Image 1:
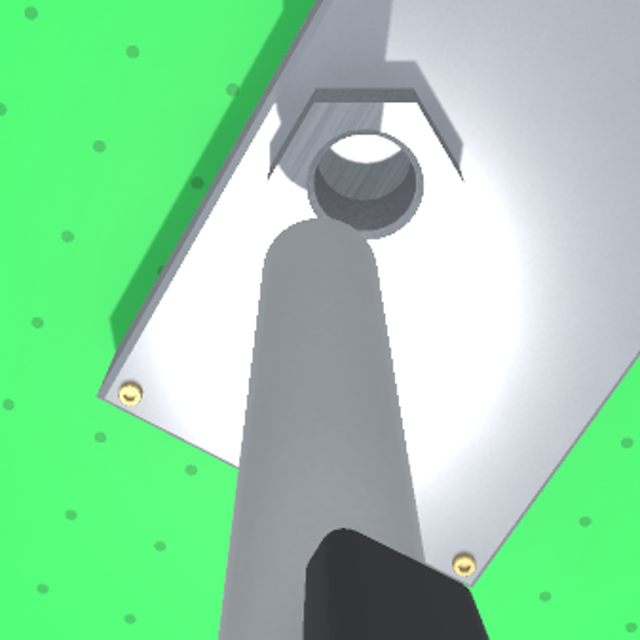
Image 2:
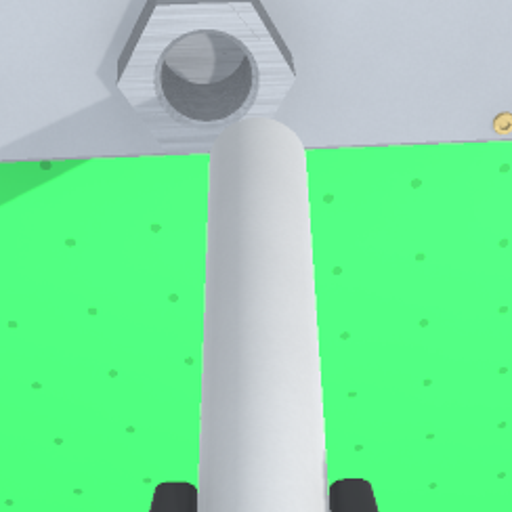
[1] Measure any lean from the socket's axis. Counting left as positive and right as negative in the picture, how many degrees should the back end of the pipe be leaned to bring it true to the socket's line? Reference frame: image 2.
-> -3°
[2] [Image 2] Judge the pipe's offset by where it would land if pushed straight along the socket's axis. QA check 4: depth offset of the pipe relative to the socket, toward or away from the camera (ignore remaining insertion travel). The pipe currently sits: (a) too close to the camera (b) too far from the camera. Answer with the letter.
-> b
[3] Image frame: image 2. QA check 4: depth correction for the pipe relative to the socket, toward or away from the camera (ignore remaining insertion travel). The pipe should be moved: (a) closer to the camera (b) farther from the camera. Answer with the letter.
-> a
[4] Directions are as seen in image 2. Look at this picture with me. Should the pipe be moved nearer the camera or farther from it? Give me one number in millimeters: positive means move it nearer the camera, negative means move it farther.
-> +4.2 mm
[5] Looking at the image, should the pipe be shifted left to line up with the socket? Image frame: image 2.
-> Yes
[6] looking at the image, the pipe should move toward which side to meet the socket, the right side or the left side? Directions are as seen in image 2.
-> the left side
